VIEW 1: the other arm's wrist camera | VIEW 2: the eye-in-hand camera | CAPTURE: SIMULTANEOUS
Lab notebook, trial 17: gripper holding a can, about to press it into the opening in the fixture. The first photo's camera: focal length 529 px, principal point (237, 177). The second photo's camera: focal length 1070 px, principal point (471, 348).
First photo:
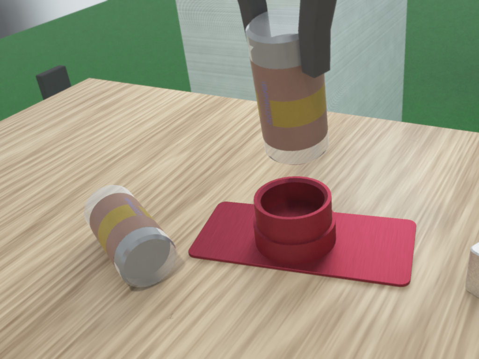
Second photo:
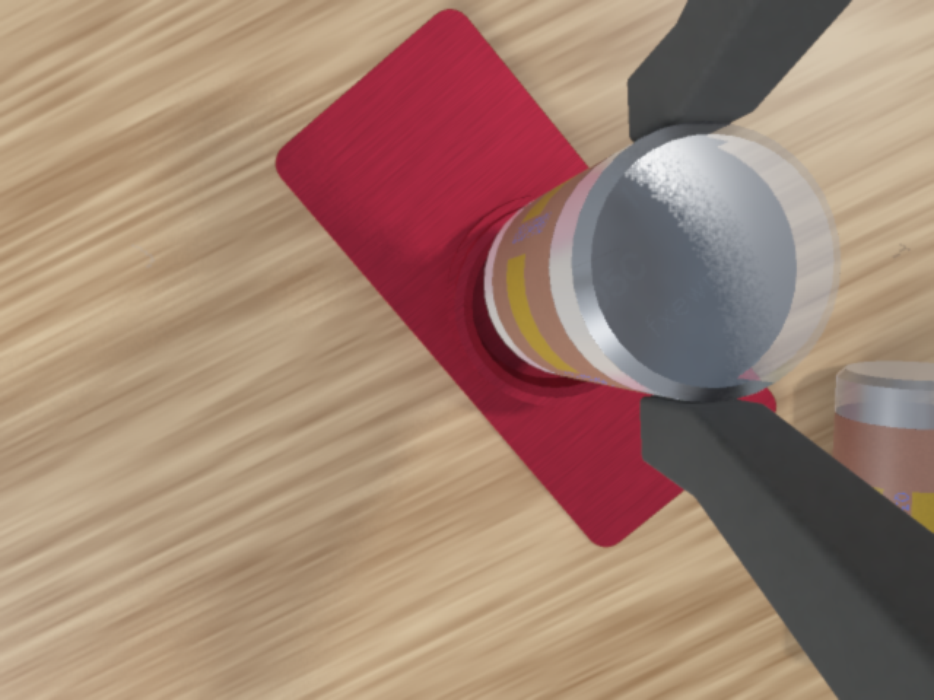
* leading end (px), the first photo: (296, 147)
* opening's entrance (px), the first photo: (292, 196)
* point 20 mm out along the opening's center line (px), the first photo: (289, 168)
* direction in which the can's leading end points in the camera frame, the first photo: [0.16, 0.75, 0.64]
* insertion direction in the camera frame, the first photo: [0.12, 0.85, 0.51]
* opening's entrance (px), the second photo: (557, 305)
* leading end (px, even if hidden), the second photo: (573, 284)
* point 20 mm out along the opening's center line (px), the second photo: (566, 314)
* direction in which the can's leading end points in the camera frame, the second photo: [-0.14, -0.02, 0.99]
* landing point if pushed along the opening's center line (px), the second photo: (555, 271)
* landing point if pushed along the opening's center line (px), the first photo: (300, 201)

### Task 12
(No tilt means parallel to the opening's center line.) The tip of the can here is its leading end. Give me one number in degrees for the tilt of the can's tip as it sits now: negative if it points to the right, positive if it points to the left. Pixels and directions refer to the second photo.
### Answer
+7°

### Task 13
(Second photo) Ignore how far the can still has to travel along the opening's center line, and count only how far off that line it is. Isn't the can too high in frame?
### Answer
Yes

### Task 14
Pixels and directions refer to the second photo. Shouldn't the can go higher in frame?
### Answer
No

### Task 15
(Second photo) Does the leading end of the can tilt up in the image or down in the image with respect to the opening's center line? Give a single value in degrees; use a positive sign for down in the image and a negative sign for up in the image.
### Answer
+6

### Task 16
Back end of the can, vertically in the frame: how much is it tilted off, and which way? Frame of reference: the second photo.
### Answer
6°, up

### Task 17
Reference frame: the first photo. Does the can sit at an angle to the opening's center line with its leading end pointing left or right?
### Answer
right

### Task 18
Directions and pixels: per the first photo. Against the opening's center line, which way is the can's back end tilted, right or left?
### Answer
left
